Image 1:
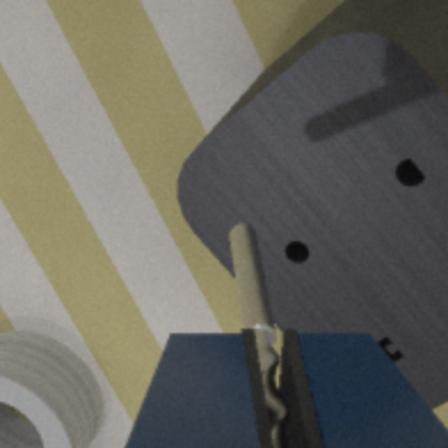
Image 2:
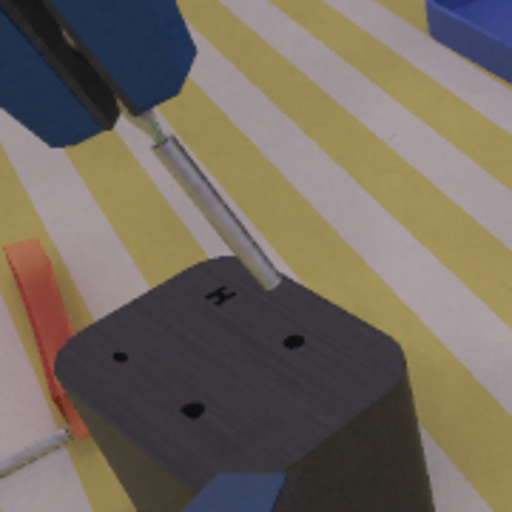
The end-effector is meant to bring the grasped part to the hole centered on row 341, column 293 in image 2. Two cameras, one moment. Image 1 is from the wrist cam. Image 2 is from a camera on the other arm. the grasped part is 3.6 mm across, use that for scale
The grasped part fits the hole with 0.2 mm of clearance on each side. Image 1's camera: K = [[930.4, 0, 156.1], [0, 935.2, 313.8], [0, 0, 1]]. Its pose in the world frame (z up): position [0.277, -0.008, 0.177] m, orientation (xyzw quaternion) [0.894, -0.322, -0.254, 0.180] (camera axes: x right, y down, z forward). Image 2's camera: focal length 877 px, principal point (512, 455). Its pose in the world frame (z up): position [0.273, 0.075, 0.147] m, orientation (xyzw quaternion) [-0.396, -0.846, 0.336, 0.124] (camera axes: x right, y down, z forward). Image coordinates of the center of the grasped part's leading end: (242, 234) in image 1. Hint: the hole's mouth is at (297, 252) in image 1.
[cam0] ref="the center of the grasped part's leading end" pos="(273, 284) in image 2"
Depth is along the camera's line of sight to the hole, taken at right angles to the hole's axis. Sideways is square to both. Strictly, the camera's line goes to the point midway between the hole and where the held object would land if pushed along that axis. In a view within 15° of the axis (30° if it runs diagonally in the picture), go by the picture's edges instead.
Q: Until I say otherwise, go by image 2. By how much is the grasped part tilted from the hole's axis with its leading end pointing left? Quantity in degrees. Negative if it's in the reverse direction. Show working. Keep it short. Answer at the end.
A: Leading end at (273, 284)
20 mm back along its center line: (189, 177)
If it were straight, that would be at (235, 165)
The difference has a component of 48.1 px left
At about 7.49 px/mm, that's 48.1 / 7.49 = 6.4 mm
Its tail end leans asin(6.4 / 20) = 19° that way, so its leading end points right
Answer: -19
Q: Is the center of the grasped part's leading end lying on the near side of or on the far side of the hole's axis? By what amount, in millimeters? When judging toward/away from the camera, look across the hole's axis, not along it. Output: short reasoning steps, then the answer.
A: Image 2: leading end at (273, 284), hole at (293, 341)
Image 1: leading end at (242, 234), hole at (297, 252)
Let g be the gap along the axis, d the offset away from image 2's camera, and s the offset to the right in image 2
s ≈ -0.3 mm
In image 2 it looks 9.2 mm out along the axis: 0.78 g + 0.62 d = 9.2
In image 1 it looks -7.7 mm across the axis (right is positive): 0.59 d - 0.81 s = -7.7
Solving: g = 22.5 mm, d = -13.5 mm
Answer: 13.5 mm to the near side
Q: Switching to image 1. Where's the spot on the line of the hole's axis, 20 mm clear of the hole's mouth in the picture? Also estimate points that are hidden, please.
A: (267, 312)
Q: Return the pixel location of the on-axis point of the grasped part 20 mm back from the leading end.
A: (256, 311)
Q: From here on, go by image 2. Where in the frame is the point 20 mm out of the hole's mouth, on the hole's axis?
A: (264, 249)
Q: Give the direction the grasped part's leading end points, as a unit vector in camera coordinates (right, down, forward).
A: [0.39, 0.60, 0.69]
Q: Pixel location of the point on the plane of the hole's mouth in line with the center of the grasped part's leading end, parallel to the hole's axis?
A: (307, 389)
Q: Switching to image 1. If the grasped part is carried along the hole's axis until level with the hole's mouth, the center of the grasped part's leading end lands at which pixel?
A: (280, 174)
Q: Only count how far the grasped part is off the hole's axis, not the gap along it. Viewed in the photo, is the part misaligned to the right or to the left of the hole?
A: Left
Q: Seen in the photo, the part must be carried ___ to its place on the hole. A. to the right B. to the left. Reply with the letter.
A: A
